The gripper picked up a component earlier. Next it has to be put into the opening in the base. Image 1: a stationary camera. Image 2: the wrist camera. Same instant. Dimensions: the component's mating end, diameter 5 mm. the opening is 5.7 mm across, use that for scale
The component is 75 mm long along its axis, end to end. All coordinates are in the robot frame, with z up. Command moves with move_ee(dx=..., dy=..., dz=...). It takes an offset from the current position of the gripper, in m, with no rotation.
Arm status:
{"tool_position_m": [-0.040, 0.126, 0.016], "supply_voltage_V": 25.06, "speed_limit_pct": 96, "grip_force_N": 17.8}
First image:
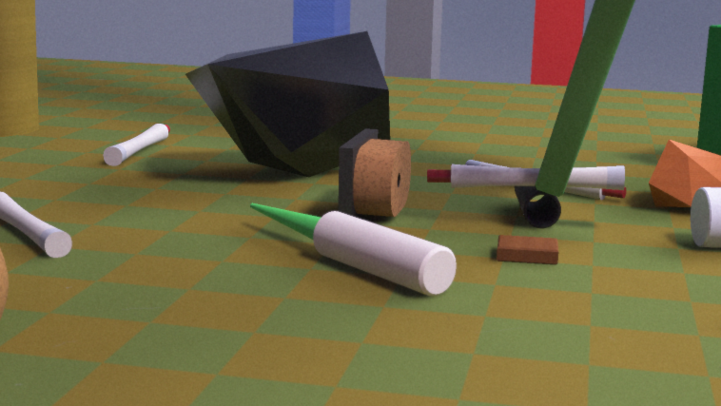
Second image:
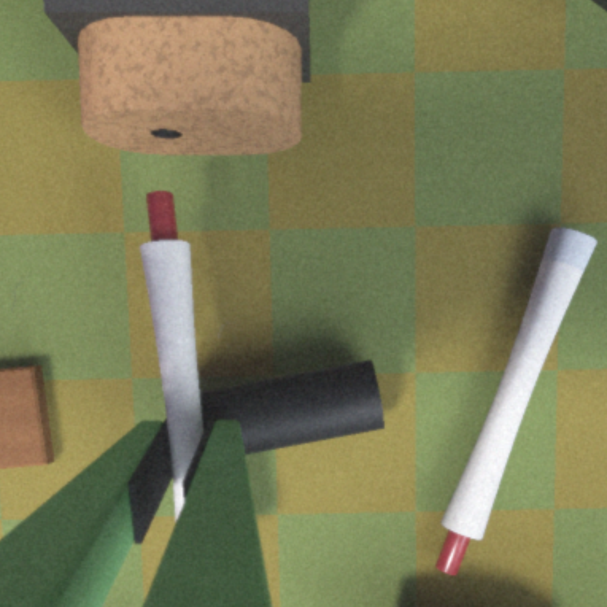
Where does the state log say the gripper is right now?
[-0.040, 0.126, 0.016]
